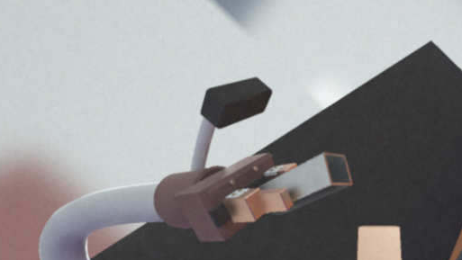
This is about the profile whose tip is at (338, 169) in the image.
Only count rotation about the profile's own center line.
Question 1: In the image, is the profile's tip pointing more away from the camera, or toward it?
toward

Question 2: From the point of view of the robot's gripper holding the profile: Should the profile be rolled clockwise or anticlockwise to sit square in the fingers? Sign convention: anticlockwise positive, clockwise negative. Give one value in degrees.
-28

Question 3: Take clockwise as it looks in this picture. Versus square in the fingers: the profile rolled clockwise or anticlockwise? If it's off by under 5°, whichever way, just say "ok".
clockwise

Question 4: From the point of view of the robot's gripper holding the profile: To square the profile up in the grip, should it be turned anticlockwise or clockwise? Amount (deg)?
28° clockwise
